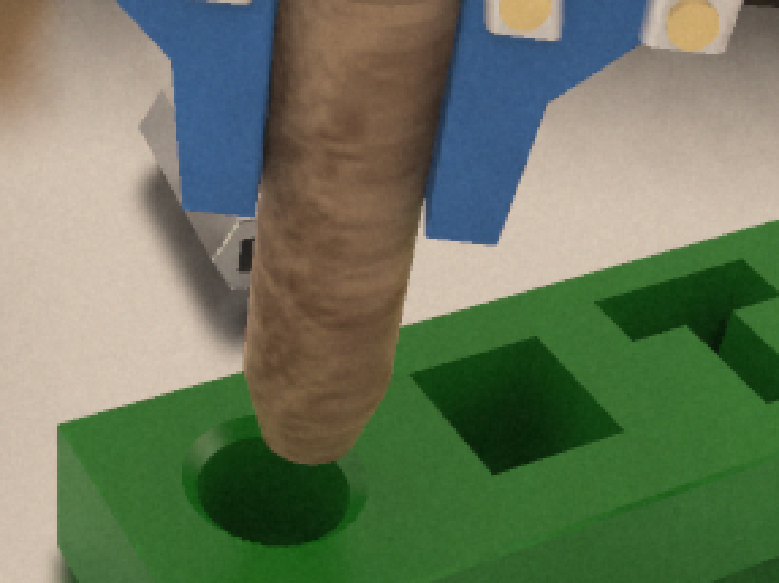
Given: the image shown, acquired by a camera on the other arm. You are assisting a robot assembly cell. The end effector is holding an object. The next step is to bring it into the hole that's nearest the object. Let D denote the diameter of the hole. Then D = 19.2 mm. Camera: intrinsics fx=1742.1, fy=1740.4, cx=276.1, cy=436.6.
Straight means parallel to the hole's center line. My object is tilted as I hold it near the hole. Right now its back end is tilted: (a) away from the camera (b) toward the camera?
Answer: b
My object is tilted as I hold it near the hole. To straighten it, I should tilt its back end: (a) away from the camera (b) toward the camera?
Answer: a
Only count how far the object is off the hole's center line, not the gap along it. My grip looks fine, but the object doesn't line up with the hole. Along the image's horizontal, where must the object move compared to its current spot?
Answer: To the left of it.
